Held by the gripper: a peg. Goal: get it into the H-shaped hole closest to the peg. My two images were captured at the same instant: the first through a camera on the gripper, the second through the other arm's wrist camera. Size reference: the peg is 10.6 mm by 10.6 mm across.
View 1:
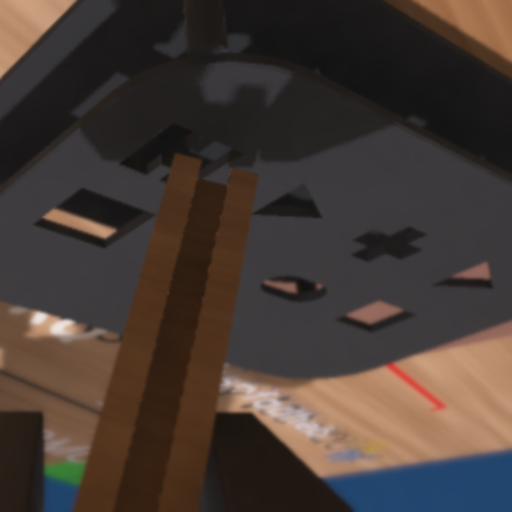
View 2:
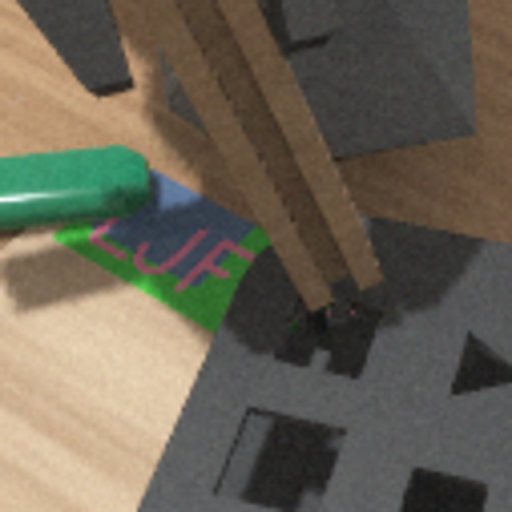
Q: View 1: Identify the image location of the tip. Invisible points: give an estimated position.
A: (209, 191)

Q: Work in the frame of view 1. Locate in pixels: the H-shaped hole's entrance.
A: (180, 159)

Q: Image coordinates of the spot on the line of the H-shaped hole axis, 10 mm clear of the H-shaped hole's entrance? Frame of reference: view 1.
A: (184, 223)

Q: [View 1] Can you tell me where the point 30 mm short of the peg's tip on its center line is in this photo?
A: (159, 404)

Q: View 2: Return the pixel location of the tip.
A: (338, 269)

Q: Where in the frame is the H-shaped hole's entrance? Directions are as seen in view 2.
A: (329, 334)

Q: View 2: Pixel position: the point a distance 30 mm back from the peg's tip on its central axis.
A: (243, 84)

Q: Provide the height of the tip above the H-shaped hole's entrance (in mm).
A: 8 mm

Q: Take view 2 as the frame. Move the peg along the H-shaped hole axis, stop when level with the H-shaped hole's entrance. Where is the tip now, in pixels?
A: (341, 305)

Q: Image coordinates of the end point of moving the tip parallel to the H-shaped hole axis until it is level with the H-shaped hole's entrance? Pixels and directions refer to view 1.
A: (205, 142)

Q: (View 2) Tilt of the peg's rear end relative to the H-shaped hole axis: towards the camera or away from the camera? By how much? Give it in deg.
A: Away, 6°

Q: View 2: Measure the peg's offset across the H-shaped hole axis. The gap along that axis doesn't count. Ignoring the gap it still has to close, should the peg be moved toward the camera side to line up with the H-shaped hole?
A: Yes

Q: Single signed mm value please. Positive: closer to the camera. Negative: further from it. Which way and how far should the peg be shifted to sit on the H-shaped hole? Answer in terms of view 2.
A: 5

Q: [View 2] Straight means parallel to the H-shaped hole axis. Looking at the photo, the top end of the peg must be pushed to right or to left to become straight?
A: right

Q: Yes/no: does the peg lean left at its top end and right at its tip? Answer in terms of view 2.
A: yes

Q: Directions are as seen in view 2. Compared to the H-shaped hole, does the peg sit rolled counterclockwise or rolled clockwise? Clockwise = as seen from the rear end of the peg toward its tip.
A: Counterclockwise

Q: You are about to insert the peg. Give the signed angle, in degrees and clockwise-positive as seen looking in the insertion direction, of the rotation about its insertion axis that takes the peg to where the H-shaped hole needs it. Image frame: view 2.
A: +32°
